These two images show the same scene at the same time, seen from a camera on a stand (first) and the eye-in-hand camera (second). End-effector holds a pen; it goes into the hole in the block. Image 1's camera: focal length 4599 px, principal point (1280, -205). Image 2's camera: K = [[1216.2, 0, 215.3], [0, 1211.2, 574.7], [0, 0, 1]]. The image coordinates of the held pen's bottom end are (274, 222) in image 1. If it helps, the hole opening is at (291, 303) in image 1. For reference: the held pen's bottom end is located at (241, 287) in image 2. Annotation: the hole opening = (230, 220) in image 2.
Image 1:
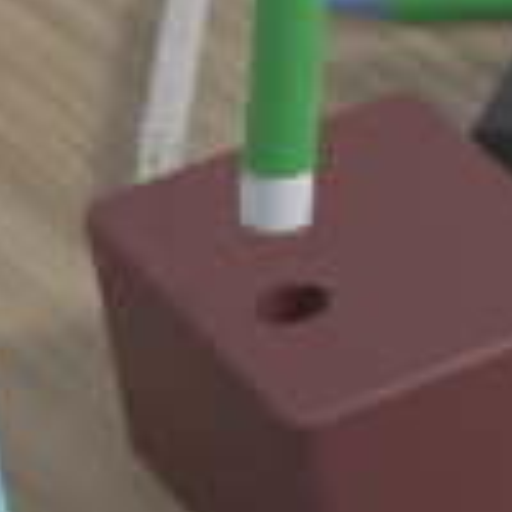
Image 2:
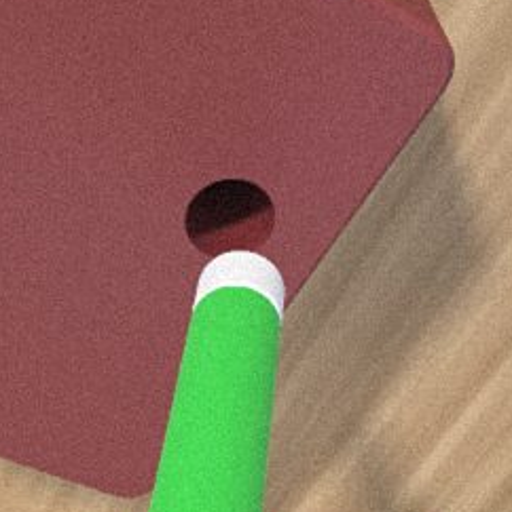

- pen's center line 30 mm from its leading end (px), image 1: (288, 20)
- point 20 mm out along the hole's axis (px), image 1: (268, 178)
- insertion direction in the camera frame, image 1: [0.06, 0.90, 0.43]
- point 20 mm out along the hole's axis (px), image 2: (249, 323)
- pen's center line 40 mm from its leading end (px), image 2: (207, 506)
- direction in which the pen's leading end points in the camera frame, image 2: [0.09, -0.65, 0.76]
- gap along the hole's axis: 1.29 cm
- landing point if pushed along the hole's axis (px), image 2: (230, 222)
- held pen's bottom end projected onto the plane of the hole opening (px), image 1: (289, 303)

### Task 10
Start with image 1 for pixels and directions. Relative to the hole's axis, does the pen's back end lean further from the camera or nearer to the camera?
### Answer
further

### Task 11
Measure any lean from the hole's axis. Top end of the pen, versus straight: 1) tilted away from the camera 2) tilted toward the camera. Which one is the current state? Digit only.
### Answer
1

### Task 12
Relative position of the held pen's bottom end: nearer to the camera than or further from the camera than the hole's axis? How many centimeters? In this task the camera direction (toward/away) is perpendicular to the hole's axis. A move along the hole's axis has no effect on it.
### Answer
further, 0.02 cm

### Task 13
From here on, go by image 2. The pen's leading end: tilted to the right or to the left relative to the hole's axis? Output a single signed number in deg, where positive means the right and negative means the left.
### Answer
8.9

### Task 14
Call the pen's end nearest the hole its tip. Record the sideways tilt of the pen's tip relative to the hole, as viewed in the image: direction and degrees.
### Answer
Right, 8.9°

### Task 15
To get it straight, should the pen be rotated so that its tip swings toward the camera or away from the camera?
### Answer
Toward the camera

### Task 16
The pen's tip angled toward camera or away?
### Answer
away
